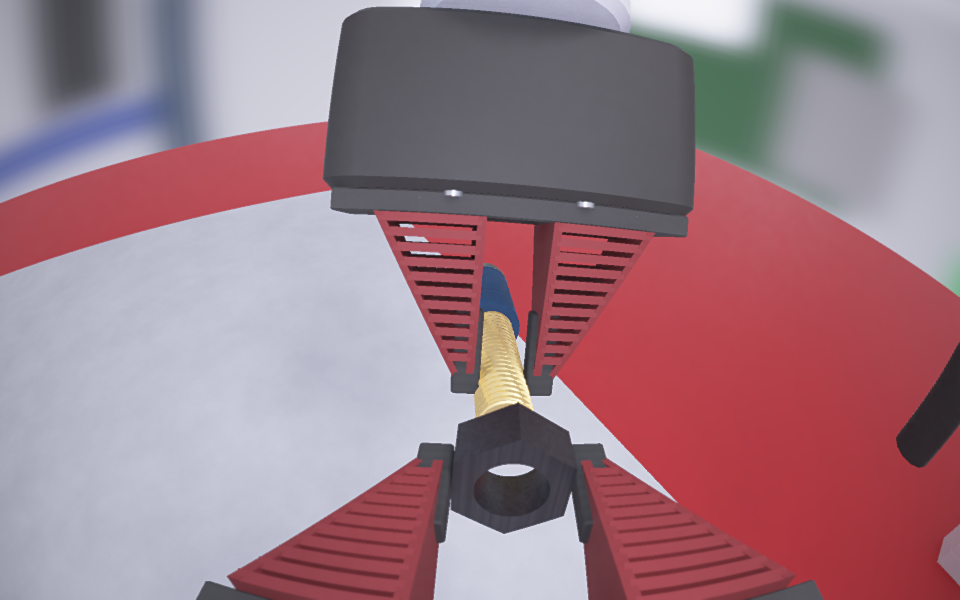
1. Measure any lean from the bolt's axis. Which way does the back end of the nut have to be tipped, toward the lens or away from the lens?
Away from the lens
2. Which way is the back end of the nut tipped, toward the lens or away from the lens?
Toward the lens
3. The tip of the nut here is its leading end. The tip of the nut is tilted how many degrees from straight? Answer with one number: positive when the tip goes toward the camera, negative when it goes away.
-2°
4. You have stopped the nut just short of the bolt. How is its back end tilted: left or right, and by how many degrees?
Left, 4°
